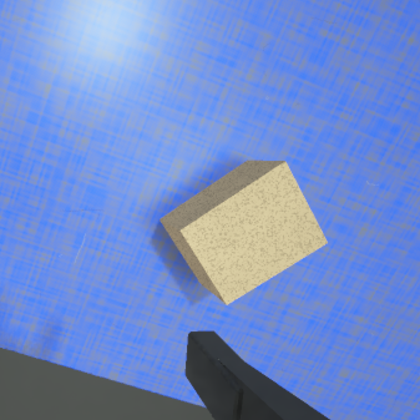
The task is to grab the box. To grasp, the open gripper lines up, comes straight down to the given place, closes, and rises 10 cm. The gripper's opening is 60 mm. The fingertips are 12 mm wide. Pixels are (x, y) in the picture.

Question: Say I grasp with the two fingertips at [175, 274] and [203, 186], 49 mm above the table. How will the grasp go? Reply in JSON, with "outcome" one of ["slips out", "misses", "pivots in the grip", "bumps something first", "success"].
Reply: {"outcome": "misses"}
